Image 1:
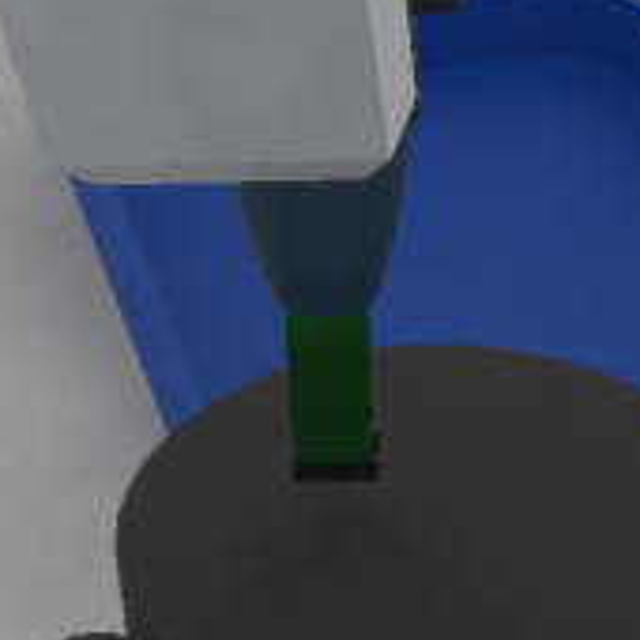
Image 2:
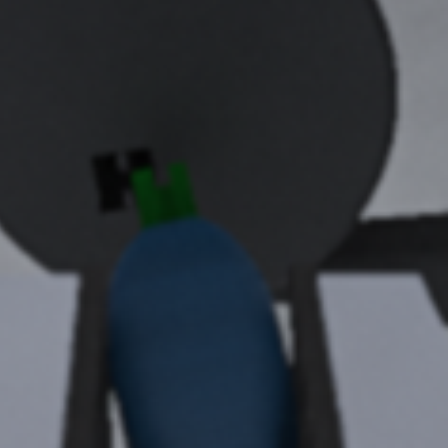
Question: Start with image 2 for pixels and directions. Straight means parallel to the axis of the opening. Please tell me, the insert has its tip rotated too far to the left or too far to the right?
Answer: Too far to the left.

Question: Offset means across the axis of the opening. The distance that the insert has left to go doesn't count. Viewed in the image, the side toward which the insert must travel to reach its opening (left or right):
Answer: Left

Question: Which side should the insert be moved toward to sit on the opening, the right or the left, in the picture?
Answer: left

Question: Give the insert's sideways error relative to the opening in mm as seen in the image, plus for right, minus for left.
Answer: +3.0 mm

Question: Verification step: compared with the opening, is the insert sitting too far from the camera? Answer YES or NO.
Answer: NO

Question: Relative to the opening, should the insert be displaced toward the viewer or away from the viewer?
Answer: Away from the viewer

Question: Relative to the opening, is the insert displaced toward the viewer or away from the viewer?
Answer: Toward the viewer
